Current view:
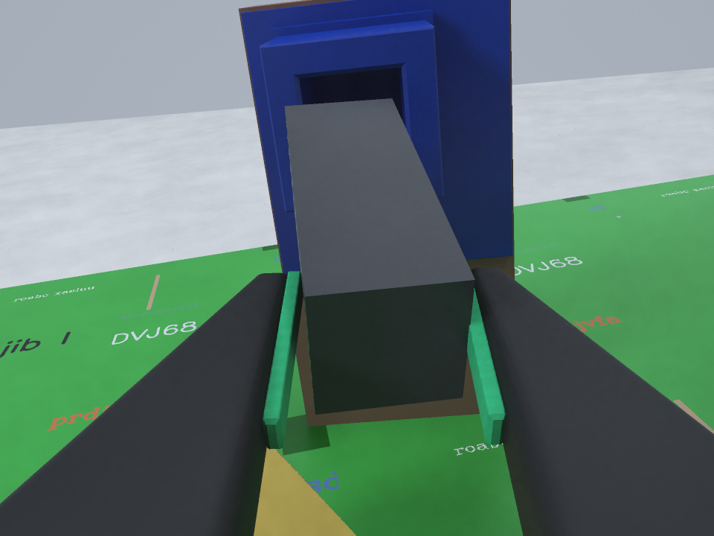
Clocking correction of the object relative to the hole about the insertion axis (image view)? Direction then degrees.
CCW 4 deg

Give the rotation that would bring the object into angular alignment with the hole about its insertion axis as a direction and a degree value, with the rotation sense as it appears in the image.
anticlockwise 4 deg

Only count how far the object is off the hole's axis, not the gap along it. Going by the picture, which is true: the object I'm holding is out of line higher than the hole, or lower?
lower

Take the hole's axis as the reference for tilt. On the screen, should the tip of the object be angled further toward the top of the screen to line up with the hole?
No

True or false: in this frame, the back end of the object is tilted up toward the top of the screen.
False

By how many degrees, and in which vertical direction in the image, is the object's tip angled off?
12° up

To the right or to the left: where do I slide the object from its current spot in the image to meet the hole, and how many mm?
To the right, 2.6 mm

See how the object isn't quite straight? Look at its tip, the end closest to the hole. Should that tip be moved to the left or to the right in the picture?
Right

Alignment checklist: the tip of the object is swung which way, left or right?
left
